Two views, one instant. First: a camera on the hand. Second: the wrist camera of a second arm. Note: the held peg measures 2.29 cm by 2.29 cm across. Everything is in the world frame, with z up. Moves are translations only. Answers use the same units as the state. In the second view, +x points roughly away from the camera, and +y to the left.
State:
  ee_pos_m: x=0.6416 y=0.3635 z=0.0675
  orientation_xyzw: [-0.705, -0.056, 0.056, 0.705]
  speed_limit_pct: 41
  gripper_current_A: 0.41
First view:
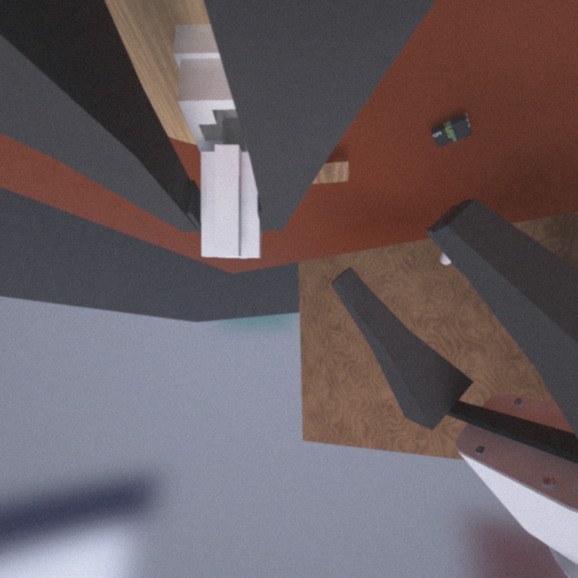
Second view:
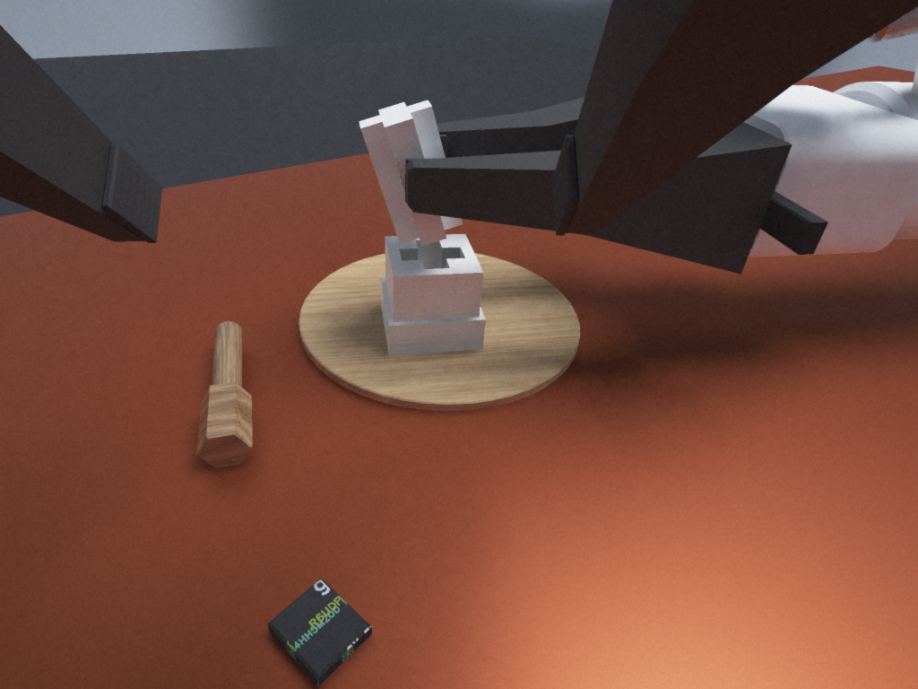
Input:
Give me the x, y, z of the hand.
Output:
x=0.6416 y=0.3635 z=0.0675
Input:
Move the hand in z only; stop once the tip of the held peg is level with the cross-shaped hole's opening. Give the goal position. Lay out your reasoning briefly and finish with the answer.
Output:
Now at x=0.6416 y=0.3635 z=0.0675
Move by x=0.0000 y=0.0000 z=-0.0100
x: 0.6416 + 0.0000 = 0.6416
y: 0.3635 + 0.0000 = 0.3635
z: 0.0675 - 0.0100 = 0.0575
=> x=0.6416 y=0.3635 z=0.0575
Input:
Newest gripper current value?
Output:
0.41 A
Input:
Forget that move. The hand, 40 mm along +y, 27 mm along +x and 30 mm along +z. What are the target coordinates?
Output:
x=0.6686 y=0.4035 z=0.0975
